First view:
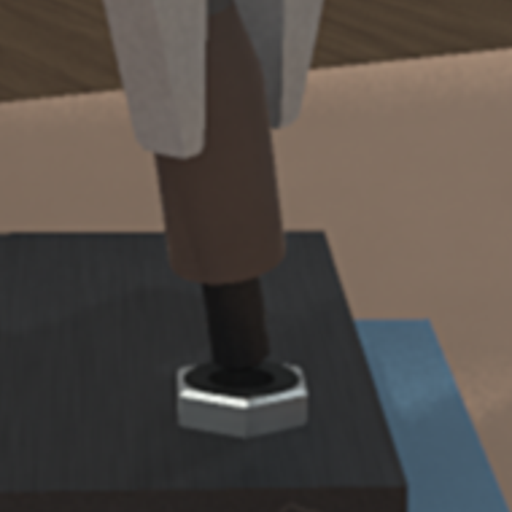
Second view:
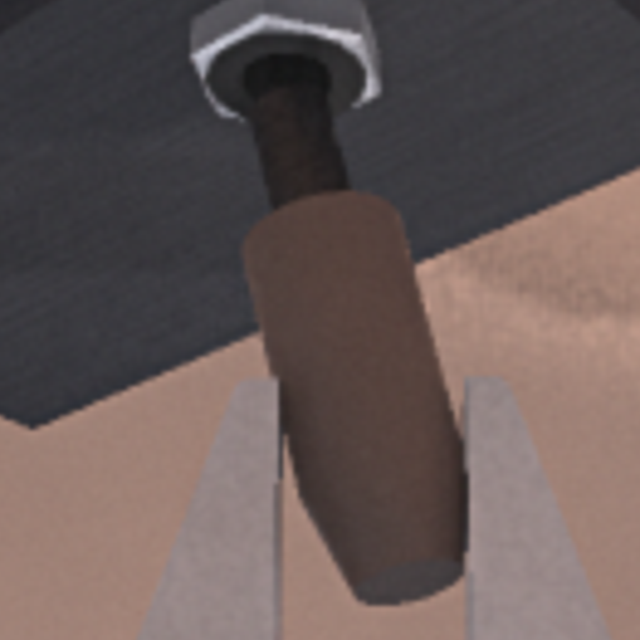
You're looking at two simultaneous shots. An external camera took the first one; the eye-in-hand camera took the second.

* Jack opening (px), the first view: (241, 378)
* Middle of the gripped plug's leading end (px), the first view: (241, 361)
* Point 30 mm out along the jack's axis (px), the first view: (245, 61)
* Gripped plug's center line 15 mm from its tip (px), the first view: (222, 216)
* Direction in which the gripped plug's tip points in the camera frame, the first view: [0.10, 0.90, 0.42]
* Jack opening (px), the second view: (286, 79)
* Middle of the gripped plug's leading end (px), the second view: (286, 100)
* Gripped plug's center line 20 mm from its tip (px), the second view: (352, 358)
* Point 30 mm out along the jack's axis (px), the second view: (280, 487)
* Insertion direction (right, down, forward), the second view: [0.00, -0.93, 0.38]
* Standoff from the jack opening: 1.6 mm
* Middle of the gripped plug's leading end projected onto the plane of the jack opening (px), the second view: (286, 79)
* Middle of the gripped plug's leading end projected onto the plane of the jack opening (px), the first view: (241, 378)
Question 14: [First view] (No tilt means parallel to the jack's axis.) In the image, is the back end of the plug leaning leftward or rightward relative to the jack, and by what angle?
Leftward, 7°
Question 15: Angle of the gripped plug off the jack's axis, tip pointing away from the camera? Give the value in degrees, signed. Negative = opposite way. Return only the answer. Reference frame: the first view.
11
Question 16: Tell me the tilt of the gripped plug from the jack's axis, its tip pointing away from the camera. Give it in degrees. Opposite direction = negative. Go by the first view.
11
